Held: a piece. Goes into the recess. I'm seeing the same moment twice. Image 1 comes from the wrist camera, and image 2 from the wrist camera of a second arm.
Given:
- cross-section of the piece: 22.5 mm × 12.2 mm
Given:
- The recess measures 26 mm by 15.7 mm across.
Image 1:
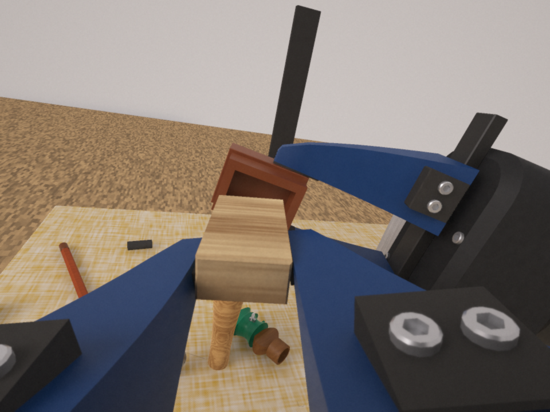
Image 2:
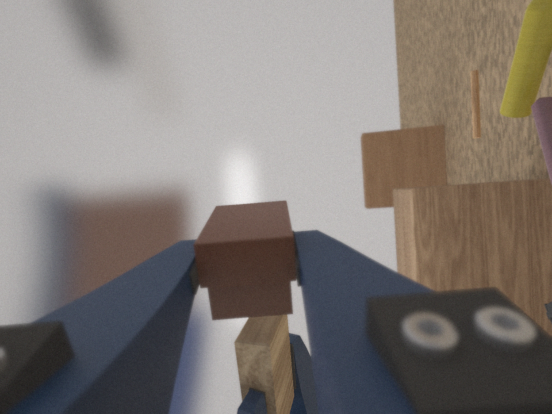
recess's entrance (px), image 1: [258, 198]
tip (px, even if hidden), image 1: [250, 212]
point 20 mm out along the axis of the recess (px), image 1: [257, 218]
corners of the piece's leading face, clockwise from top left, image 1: [220, 196], [281, 200], [278, 228], [220, 224]
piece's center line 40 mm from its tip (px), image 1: [243, 274]
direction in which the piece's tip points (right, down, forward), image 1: [-0.03, -0.36, 0.93]
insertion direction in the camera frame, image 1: [-0.03, -0.36, 0.93]
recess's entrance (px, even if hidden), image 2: [255, 287]
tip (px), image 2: [262, 321]
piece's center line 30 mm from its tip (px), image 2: [269, 390]
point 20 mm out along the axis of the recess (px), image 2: [260, 338]
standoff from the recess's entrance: 15.2 mm
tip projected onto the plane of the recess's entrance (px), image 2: [258, 282]
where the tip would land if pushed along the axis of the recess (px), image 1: [251, 198]
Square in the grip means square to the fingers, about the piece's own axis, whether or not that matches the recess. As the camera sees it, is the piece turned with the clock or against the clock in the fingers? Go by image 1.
with
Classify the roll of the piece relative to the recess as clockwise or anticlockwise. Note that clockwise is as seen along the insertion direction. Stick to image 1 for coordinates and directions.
anticlockwise
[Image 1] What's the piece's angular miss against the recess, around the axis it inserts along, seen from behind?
17 degrees counterclockwise
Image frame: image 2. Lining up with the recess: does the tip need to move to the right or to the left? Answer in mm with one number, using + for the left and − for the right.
1.2
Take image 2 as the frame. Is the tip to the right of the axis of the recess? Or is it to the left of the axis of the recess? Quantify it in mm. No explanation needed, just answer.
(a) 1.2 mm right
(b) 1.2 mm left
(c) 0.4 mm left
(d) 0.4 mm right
a
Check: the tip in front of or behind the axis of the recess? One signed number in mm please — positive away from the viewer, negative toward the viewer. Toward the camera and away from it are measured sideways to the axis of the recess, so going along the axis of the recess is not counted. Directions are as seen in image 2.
2.6
